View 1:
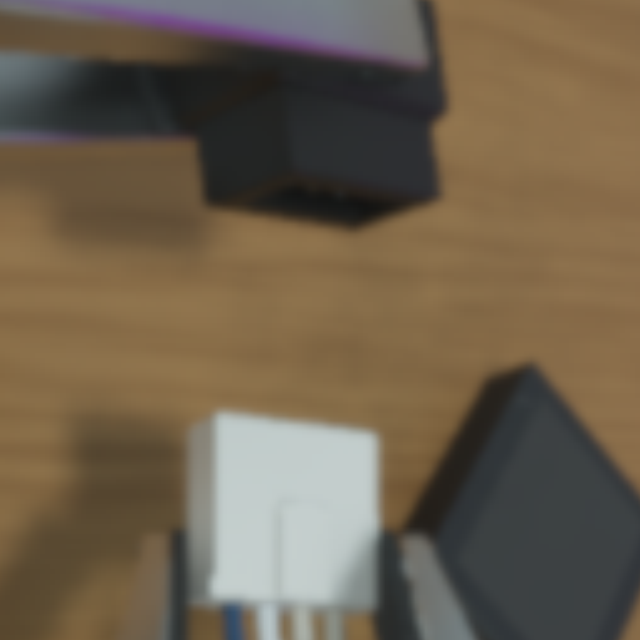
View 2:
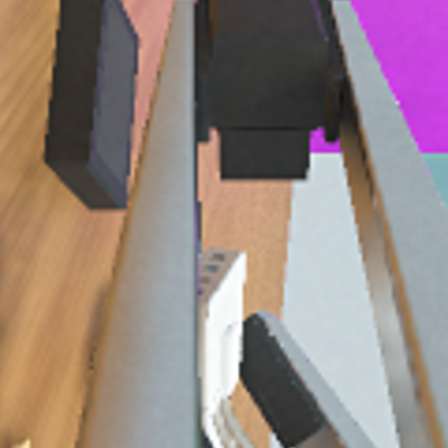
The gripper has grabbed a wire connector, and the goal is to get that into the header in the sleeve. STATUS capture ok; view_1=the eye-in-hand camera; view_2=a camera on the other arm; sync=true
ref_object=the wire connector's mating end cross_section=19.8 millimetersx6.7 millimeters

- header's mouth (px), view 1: (327, 205)
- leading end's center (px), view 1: (282, 429)
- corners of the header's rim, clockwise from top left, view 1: (240, 204), (291, 183), (409, 205), (358, 224)
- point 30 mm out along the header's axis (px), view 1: (364, 476)
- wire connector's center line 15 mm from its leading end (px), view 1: (283, 563)
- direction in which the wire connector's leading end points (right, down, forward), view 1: [0.01, -0.99, 0.16]
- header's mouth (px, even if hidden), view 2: (258, 137)
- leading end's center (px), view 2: (207, 273)
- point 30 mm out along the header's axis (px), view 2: (253, 293)
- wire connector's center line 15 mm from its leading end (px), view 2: (206, 357)
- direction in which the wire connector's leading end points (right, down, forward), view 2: [0.00, -0.97, -0.25]
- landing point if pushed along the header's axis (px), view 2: (208, 148)
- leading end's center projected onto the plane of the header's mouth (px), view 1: (254, 222)
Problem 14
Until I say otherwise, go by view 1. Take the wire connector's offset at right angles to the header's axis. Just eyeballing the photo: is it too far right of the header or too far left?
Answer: It's too far left.
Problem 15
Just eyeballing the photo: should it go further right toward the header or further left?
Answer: It should go further right.
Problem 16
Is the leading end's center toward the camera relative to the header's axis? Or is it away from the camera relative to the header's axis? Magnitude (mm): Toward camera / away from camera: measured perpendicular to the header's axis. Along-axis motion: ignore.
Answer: away, 2 mm
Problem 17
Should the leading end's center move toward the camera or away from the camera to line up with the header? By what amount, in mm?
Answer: toward, 2 mm
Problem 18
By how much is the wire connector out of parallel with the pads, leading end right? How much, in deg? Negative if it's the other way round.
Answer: 0
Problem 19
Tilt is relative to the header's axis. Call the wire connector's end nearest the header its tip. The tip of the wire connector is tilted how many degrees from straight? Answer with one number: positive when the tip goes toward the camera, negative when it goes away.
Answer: -8°
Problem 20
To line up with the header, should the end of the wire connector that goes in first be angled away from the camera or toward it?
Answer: toward
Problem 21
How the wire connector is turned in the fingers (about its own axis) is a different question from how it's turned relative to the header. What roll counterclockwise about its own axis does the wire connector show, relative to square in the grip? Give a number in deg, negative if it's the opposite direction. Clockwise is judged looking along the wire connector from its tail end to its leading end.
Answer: -25
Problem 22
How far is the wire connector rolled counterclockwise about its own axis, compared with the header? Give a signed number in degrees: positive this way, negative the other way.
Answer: 19
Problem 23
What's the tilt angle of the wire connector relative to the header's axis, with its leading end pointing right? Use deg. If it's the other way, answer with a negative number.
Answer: 7
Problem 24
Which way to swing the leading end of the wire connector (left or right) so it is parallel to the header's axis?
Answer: left
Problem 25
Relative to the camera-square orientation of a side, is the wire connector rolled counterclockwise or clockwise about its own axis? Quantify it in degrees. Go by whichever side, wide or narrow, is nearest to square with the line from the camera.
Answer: clockwise, 29°
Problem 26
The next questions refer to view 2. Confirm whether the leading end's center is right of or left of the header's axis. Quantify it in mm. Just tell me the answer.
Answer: left, 8 mm
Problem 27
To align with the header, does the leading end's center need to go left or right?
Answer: right
